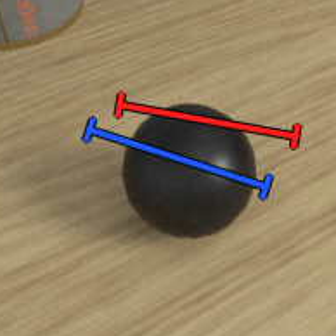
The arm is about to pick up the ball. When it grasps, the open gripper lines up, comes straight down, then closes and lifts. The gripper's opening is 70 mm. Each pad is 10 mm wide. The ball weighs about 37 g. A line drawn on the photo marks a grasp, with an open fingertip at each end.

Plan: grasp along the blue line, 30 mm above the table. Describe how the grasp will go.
It's held firmly, and lifts cleanly.
